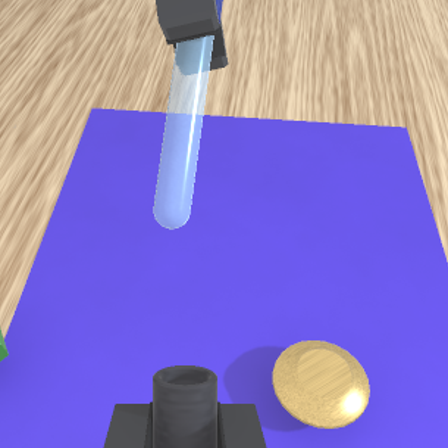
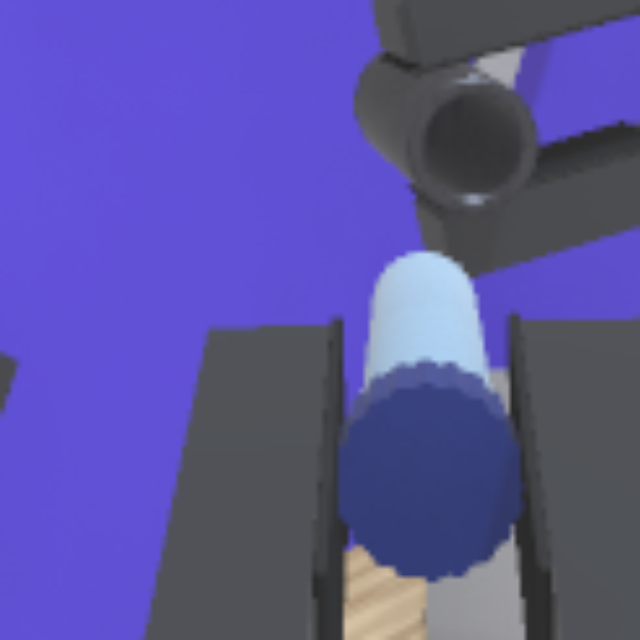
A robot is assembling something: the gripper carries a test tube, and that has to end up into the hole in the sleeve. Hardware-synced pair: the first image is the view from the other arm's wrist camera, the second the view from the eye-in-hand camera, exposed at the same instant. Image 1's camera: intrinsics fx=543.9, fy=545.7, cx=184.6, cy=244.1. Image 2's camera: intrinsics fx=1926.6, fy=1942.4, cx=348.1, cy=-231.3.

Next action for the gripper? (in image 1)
Tilt the test tube's back end 7.8° left and 11.4° closer to the camera, pivoting on its tip. Move the test tube 3.2 mm right and 12.8 mm closer to the camera. Then slide it straight in.
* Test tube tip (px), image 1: [169, 228]
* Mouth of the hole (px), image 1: [185, 375]
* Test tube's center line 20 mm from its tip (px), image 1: [181, 140]
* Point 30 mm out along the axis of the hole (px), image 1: [185, 227]
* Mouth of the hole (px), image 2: [473, 146]
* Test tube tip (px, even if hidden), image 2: [424, 295]
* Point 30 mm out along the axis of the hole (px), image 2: [566, 216]
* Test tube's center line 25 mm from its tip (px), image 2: [426, 362]
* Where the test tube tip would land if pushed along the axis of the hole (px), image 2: [355, 215]
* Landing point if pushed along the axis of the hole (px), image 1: [169, 355]
